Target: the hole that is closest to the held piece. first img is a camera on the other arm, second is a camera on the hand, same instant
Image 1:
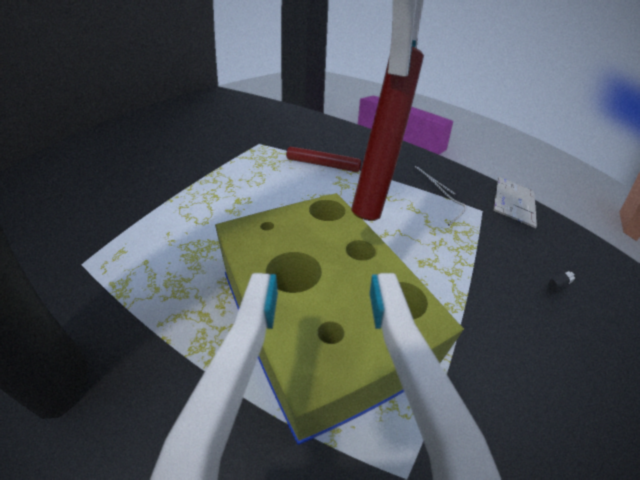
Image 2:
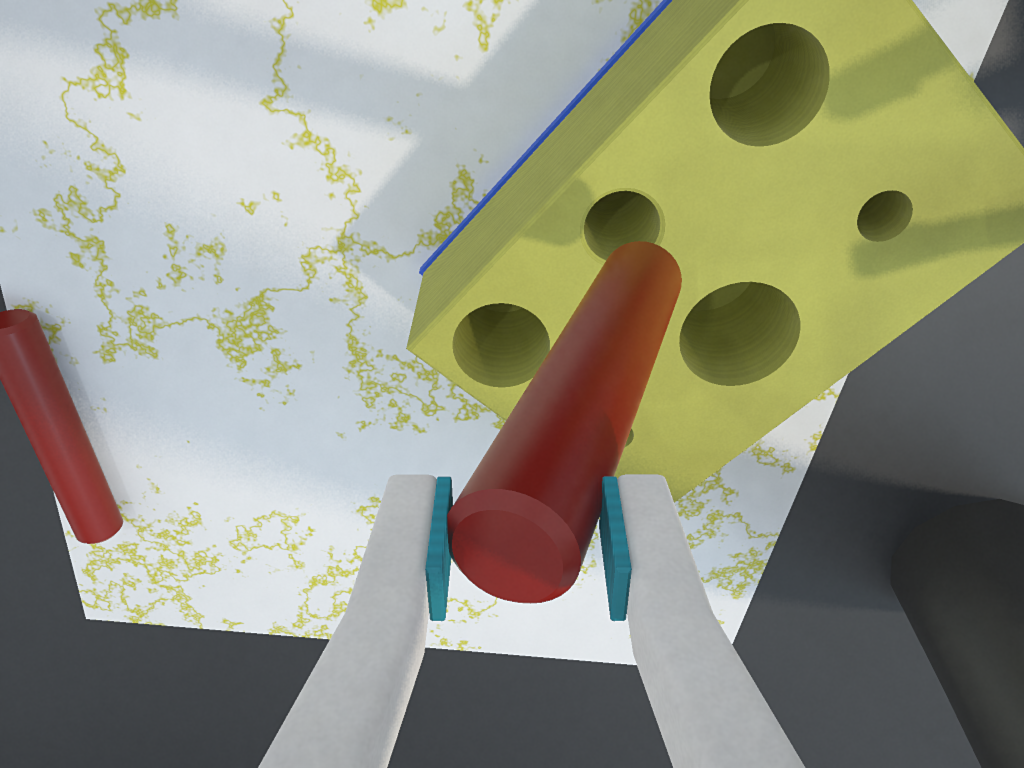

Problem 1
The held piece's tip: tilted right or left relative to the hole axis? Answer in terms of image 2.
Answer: right
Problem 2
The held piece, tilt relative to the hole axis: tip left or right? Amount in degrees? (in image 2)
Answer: right, 15°
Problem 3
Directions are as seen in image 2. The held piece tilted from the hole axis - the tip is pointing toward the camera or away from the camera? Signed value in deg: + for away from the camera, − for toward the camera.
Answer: 10
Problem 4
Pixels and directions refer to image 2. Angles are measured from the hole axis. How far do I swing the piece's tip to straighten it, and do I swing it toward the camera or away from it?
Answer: 10°, toward the camera
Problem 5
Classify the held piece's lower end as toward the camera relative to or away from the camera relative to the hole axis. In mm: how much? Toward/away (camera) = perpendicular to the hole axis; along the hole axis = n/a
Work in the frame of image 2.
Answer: away, 1.0 mm
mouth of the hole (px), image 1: (361, 248)
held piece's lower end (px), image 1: (365, 215)
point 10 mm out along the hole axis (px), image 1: (362, 238)
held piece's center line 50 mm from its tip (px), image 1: (385, 141)
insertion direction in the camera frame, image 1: [-0.03, 0.76, 0.65]
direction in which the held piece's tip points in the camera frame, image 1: [-0.21, 0.88, 0.42]
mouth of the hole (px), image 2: (622, 229)
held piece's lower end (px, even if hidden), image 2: (642, 277)
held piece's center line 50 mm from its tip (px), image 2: (600, 364)
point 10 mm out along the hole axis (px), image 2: (626, 243)
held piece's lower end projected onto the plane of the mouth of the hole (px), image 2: (628, 230)
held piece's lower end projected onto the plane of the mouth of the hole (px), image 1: (359, 250)
